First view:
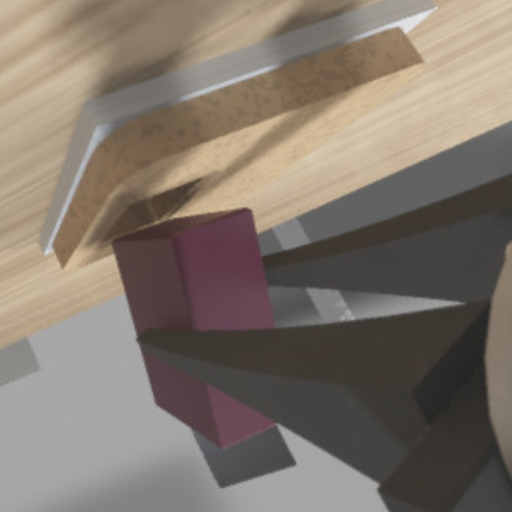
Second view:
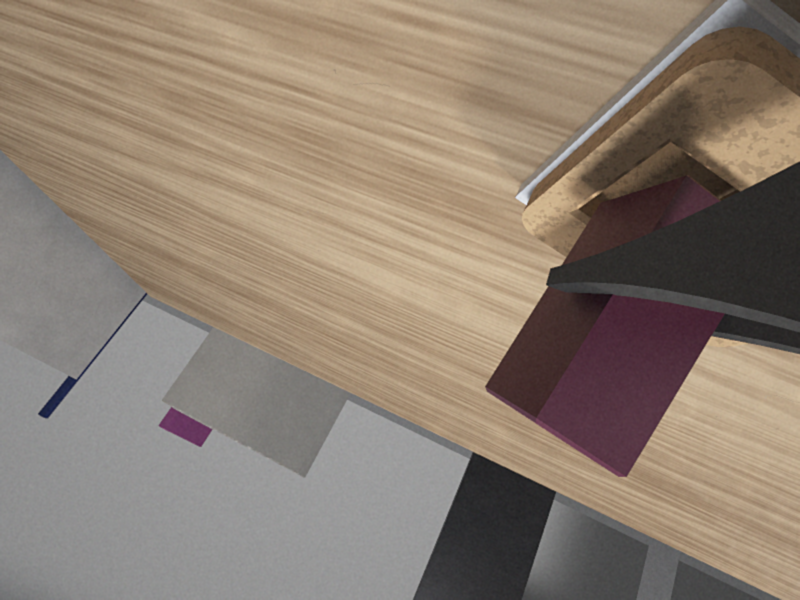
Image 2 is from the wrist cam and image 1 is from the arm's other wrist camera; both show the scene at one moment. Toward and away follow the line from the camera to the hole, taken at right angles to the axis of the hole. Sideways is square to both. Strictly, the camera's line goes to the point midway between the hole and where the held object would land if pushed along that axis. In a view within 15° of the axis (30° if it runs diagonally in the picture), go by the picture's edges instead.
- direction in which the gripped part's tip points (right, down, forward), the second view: [0.54, -0.84, 0.06]
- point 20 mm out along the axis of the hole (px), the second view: (638, 263)
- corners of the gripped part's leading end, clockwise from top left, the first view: (114, 238), (173, 218), (245, 207), (170, 234)
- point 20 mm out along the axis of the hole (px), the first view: (175, 269)
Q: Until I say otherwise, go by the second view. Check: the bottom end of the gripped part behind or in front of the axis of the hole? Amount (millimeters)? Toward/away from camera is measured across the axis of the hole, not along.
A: in front, 7.5 mm
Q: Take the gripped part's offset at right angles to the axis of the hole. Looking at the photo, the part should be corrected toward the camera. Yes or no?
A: No
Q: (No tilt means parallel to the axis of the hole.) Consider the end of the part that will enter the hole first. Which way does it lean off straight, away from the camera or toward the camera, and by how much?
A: Toward the camera, 16°
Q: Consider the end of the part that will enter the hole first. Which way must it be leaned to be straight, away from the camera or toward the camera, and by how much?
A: Away from the camera, 16°
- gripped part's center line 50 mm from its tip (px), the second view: (578, 375)
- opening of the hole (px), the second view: (655, 210)
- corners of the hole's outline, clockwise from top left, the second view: (576, 213), (669, 146), (752, 206), (644, 258)
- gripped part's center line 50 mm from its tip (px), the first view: (207, 369)
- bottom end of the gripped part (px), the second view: (676, 215)
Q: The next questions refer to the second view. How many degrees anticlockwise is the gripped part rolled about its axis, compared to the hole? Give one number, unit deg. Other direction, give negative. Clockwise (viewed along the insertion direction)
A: -1
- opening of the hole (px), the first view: (148, 216)
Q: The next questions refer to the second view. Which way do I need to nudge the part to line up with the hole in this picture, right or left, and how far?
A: Left, 5.6 mm
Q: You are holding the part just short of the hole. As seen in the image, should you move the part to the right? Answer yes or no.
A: No
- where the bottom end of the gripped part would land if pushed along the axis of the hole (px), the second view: (682, 195)
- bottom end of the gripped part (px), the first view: (172, 224)
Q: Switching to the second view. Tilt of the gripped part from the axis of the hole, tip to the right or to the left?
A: right
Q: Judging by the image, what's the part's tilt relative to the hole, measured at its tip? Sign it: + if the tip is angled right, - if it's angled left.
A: 13°
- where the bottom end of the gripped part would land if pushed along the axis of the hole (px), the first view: (161, 203)
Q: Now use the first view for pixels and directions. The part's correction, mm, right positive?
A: -5.1 mm
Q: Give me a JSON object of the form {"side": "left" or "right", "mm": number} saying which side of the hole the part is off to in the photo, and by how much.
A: {"side": "right", "mm": 5.1}
